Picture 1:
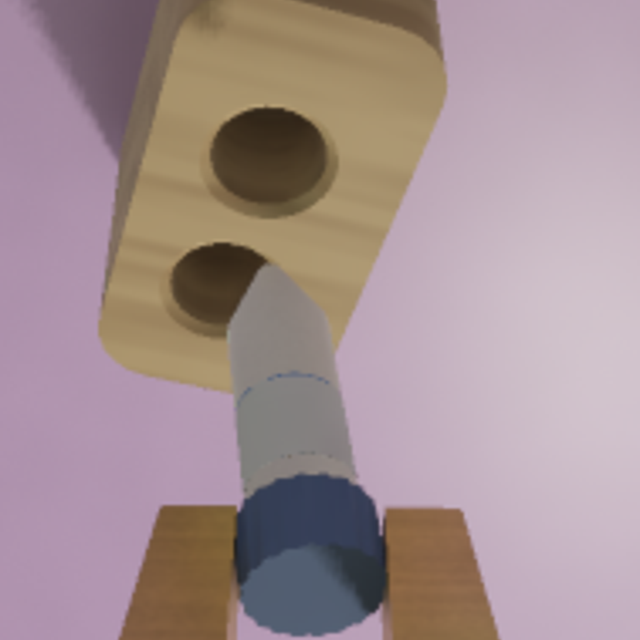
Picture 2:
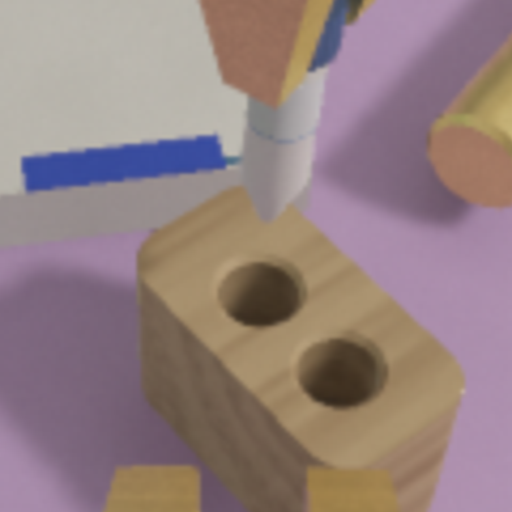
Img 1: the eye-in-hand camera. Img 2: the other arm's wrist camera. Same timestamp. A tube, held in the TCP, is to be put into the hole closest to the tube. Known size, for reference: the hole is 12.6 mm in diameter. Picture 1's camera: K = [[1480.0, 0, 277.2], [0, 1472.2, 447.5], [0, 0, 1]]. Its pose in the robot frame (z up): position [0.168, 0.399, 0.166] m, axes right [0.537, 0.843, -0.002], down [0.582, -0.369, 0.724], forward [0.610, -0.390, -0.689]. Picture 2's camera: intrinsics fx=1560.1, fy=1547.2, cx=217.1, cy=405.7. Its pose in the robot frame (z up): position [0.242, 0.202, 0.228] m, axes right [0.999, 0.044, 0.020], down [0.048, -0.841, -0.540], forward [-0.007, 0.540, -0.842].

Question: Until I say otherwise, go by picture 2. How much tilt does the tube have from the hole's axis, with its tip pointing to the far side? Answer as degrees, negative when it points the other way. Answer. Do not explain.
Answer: -5

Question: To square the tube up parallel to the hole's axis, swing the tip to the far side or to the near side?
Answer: far side
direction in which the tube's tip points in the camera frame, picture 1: [-0.09, -0.72, 0.68]
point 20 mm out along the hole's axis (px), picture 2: (264, 206)
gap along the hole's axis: 0.0179 m
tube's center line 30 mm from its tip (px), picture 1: (302, 500)
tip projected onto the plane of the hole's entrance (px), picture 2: (261, 290)

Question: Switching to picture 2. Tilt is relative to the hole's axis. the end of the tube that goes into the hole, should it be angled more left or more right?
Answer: right

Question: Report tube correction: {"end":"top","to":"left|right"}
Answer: {"end":"top","to":"left"}
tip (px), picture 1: (270, 273)
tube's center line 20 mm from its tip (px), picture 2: (282, 113)
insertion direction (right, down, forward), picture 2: [-0.02, 0.54, 0.84]
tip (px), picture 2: (267, 216)
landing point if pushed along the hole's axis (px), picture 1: (270, 166)
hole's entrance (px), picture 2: (258, 290)
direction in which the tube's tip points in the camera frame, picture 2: [-0.08, 0.60, 0.80]
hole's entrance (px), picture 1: (268, 163)
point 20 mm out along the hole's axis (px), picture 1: (267, 284)
